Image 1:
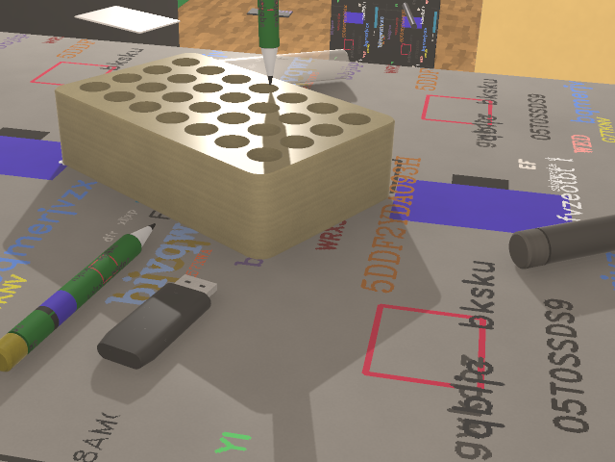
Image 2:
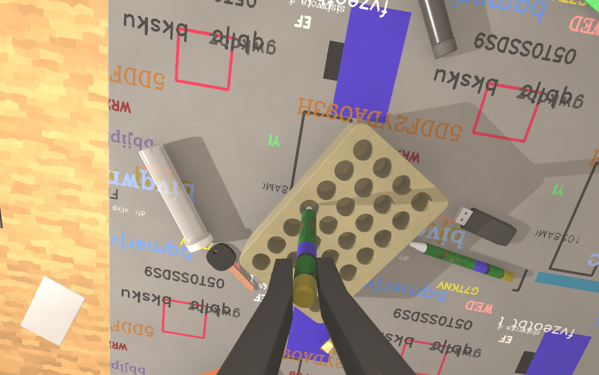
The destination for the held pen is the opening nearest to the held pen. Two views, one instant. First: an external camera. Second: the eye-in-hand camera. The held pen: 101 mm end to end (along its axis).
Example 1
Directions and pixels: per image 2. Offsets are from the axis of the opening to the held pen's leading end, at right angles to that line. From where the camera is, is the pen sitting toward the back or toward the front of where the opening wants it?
front
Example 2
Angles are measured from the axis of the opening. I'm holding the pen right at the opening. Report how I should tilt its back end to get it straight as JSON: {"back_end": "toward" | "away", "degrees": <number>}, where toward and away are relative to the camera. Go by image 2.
{"back_end": "toward", "degrees": 2}
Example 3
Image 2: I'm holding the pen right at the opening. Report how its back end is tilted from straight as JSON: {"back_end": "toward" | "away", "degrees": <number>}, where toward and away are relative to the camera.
{"back_end": "away", "degrees": 2}
